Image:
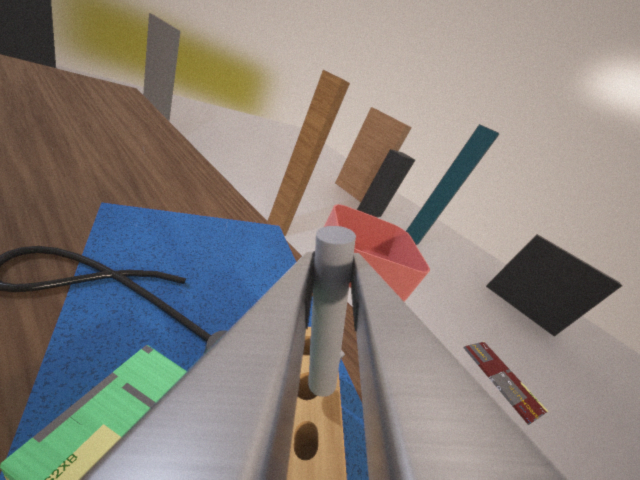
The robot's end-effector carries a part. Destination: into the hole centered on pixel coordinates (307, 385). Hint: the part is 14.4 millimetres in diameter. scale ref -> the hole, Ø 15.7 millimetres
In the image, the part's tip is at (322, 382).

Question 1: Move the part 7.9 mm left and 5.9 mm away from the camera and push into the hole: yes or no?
No. Tilt the part's rear end 5° left and 3° toward the camera, pivoting on its leading end. Then make that move, and guide it straight in.
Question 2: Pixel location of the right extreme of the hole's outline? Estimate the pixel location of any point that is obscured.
(321, 384)
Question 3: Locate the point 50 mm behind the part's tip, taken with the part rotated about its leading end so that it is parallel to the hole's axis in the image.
(320, 314)
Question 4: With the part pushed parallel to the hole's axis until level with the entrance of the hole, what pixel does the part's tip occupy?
(322, 395)
